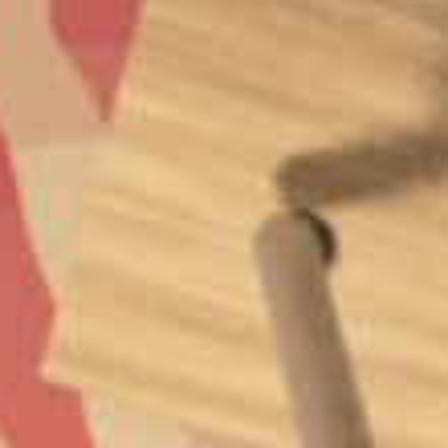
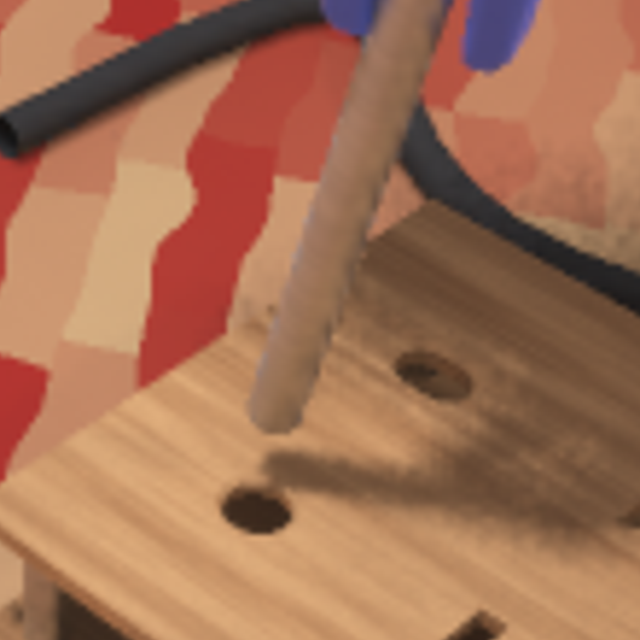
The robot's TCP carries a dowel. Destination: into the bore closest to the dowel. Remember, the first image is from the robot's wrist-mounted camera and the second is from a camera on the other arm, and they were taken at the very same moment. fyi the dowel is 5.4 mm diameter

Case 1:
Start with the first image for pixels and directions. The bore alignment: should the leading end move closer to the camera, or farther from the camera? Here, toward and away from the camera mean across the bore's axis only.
Farther

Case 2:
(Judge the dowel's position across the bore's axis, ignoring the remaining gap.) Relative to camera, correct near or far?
Far

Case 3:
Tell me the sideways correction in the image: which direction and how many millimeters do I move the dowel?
Right, 1.5 mm

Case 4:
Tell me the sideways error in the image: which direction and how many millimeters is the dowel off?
Left, 1.5 mm

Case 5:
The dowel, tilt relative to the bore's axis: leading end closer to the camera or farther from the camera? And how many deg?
Closer, 9°

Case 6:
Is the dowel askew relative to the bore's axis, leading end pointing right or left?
Left
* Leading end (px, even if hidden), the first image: [282, 236]
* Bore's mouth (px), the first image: [298, 248]
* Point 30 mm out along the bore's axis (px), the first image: [278, 384]
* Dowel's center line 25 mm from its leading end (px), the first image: [326, 405]
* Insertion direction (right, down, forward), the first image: [0.00, -0.51, 0.86]
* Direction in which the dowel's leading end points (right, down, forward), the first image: [-0.18, -0.65, 0.74]
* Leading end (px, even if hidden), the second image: [273, 415]
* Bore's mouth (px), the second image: [258, 504]
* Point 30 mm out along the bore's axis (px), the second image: [290, 249]
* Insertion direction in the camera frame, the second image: [-0.07, 0.72, 0.69]
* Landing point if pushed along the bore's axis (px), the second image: [265, 476]
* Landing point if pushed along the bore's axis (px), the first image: [287, 207]

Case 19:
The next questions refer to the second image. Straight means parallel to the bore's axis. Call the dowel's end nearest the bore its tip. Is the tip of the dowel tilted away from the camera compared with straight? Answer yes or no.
yes

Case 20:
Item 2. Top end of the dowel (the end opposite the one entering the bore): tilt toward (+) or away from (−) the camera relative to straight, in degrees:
14°
